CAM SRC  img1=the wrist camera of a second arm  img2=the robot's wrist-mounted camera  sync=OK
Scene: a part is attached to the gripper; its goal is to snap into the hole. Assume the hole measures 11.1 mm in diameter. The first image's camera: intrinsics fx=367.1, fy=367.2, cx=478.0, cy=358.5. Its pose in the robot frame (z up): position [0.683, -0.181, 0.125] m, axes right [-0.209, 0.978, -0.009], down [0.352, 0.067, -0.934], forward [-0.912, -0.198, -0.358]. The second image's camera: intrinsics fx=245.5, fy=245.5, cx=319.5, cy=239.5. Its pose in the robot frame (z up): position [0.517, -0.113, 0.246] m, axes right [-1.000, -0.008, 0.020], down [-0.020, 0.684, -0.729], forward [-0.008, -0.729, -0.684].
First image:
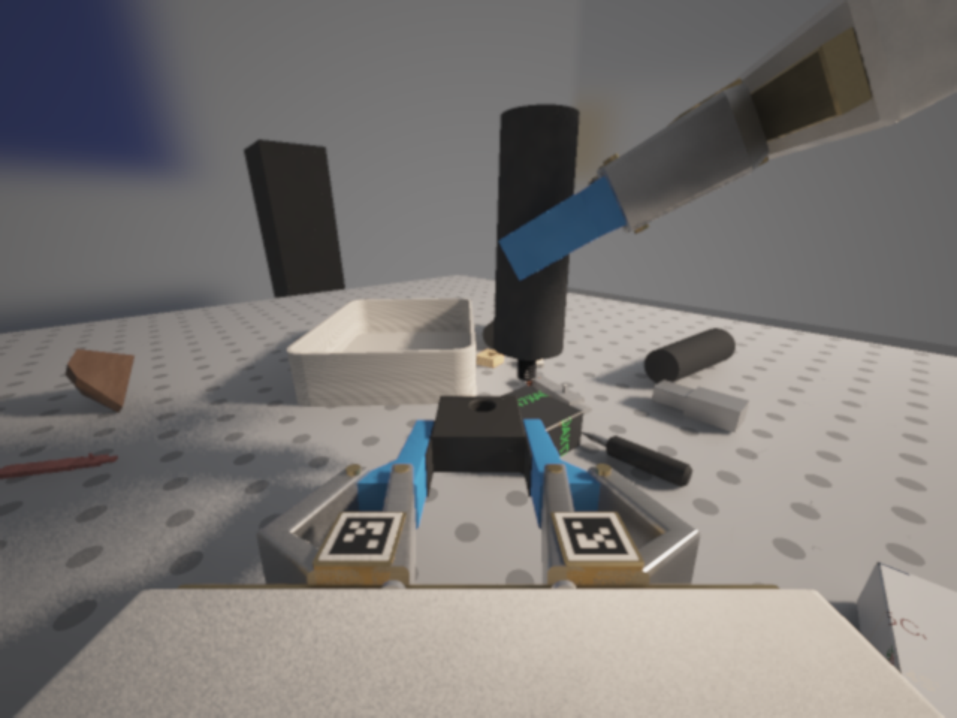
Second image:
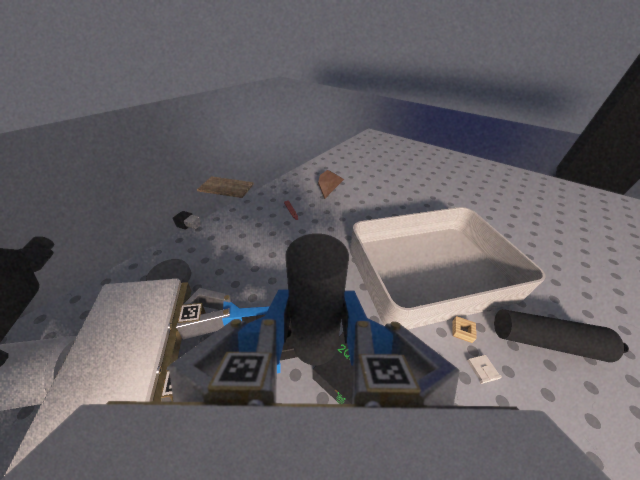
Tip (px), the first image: (526, 377)
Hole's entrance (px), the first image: (482, 405)
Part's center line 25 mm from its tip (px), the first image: (528, 328)
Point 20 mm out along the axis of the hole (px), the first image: (482, 362)
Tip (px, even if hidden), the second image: (315, 350)
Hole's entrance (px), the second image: (284, 331)
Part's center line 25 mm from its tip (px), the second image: (315, 335)
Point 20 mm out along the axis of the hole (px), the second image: (282, 319)
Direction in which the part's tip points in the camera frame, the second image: [-0.02, 0.72, 0.69]
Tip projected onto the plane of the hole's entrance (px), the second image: (315, 352)
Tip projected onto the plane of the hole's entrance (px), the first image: (525, 384)

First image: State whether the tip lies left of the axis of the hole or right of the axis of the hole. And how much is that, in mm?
19.6 mm right

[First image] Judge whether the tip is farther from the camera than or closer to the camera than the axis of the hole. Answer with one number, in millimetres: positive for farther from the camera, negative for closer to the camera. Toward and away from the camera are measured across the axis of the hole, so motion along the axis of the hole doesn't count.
23.6
